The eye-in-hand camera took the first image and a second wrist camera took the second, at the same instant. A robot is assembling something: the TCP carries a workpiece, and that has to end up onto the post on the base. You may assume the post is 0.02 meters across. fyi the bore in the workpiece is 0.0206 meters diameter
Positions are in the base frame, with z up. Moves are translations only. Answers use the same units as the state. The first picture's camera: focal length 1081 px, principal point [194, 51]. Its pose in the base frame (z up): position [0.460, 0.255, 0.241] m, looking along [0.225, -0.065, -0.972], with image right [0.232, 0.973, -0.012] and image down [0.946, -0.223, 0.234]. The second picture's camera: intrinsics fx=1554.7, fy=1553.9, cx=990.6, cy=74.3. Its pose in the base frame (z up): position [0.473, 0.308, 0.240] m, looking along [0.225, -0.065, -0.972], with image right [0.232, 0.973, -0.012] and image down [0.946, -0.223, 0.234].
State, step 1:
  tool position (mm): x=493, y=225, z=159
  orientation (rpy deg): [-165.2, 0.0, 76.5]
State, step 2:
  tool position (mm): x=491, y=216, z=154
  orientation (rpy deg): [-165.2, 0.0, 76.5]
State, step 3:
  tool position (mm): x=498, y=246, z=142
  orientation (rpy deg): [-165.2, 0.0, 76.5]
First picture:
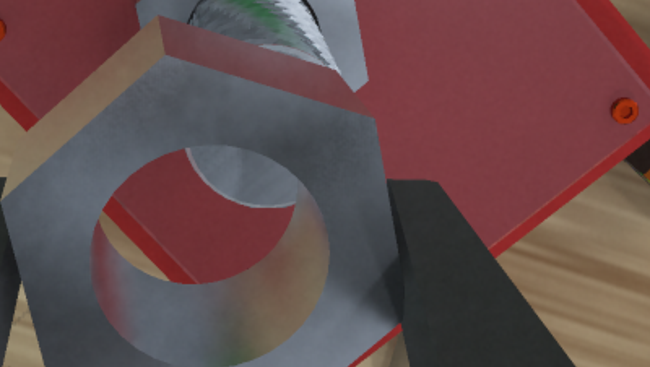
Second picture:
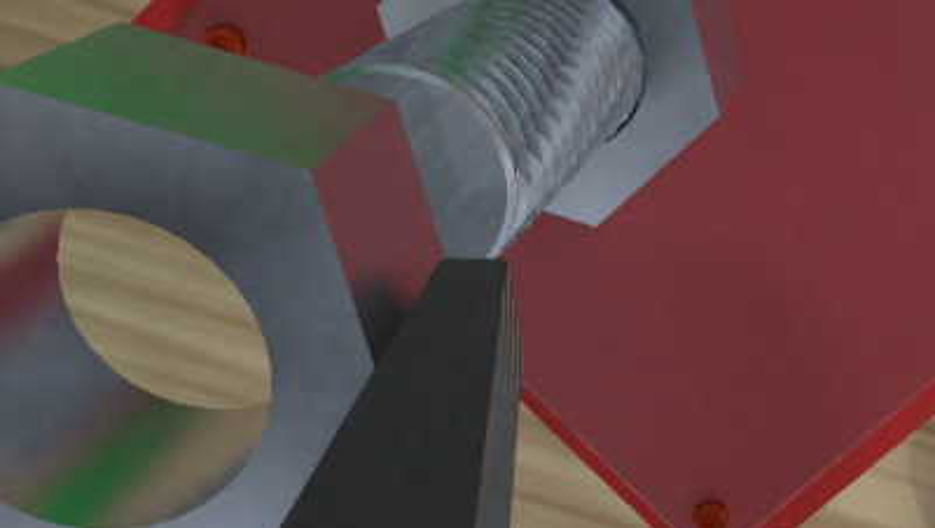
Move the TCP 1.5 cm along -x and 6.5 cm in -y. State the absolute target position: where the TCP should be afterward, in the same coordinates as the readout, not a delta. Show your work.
Now at x=498, y=246, z=142
Move by x=-15, y=-65, z=0
x: 498 - 15 = 483
y: 246 - 65 = 181
z: 142 + 0 = 142
So: x=483, y=181, z=142

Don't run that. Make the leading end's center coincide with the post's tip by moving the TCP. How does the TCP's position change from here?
x=0, y=8, z=-13

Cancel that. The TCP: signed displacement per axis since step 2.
x=7, y=30, z=-12
